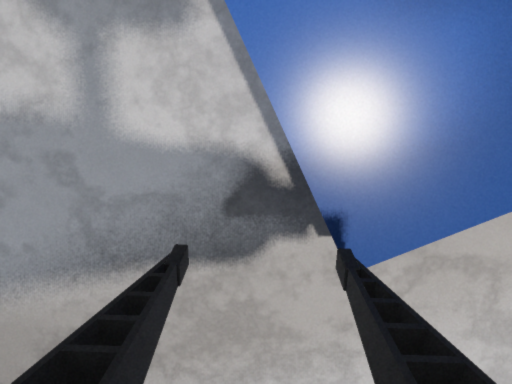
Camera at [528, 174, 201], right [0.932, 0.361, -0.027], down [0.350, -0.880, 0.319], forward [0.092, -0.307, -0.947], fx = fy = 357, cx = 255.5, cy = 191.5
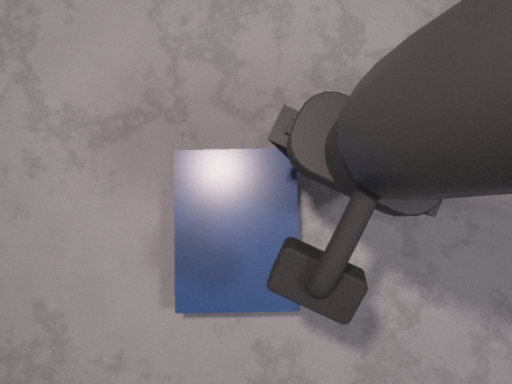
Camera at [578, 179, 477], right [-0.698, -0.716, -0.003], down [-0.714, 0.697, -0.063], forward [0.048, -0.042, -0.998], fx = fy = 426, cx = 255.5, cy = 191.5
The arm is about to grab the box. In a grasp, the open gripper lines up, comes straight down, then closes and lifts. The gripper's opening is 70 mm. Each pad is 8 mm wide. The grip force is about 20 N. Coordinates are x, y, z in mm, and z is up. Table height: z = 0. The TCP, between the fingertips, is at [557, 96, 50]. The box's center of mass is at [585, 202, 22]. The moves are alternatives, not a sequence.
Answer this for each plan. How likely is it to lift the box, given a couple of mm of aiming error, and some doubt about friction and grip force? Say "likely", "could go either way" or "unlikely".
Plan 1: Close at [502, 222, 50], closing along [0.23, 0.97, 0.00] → unlikely
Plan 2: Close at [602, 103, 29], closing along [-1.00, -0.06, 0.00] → unlikely
